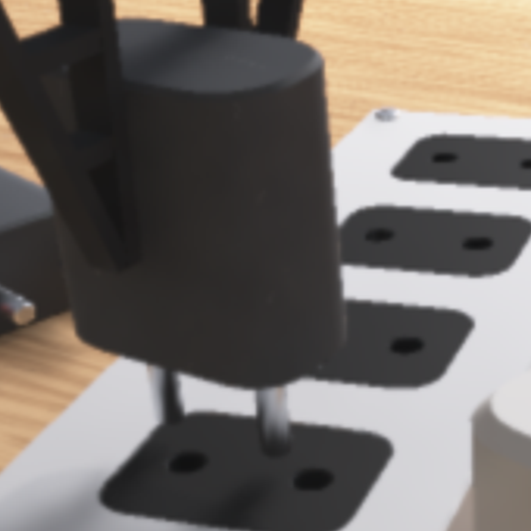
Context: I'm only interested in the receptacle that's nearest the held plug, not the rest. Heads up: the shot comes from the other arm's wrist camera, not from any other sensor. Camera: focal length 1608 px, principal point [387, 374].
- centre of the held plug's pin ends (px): [222, 435]
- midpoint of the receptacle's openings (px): [248, 470]
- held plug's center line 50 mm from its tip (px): [177, 100]
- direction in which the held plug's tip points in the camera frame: [0.06, 0.86, 0.50]
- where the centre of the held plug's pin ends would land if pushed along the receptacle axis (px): [224, 454]
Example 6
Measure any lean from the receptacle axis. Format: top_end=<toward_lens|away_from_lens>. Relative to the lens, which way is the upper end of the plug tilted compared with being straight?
top_end=toward_lens
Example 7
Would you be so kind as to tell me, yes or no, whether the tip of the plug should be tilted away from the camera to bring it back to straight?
No
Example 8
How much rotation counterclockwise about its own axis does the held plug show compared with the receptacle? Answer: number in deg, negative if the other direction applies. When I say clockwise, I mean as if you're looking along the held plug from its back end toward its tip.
-14
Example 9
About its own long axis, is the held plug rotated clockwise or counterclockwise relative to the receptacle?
clockwise
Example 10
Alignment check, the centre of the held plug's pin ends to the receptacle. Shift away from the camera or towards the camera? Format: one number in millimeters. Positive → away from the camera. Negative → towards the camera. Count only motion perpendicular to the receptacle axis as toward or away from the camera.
-5.1
